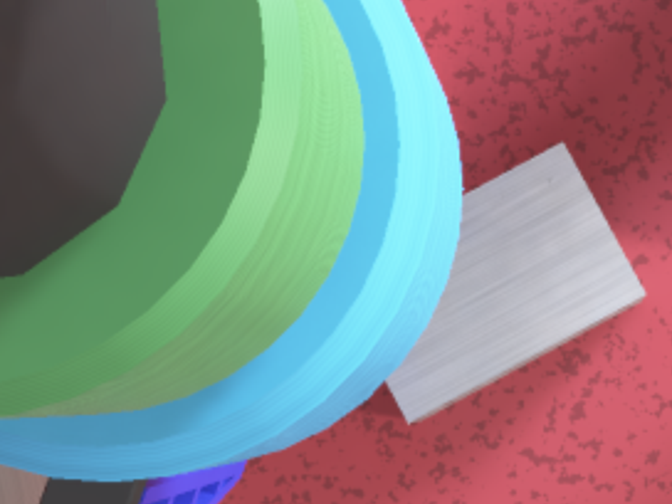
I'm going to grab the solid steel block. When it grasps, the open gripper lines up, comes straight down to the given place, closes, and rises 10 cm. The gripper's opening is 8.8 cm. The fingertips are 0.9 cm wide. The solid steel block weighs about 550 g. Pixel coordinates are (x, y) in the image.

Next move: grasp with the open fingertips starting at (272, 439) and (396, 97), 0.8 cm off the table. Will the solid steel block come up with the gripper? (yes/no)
no
